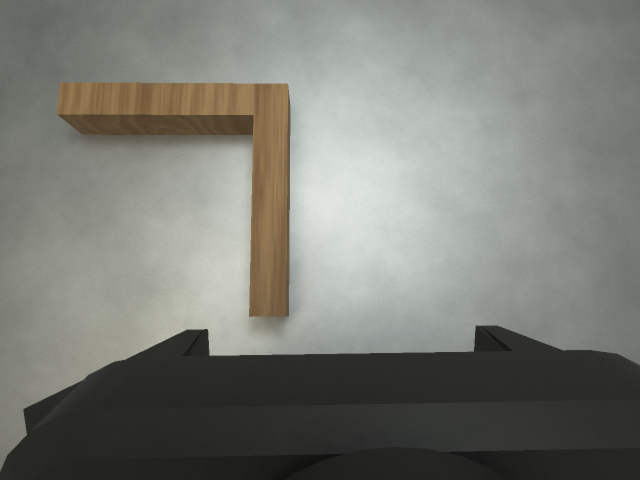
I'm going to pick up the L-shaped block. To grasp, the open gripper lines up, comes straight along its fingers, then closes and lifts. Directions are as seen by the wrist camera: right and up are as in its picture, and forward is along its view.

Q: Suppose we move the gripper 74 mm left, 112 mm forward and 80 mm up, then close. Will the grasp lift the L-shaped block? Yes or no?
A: No

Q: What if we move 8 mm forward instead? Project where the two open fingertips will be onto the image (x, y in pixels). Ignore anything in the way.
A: (215, 340) and (465, 336)

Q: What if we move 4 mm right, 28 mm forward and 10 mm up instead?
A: (237, 304) and (457, 301)

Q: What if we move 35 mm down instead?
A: (209, 455) and (474, 450)

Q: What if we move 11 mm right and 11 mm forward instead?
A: (248, 339) and (494, 335)

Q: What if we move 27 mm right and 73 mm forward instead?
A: (302, 310) and (477, 308)

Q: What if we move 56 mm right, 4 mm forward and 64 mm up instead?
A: (381, 151) and (636, 150)
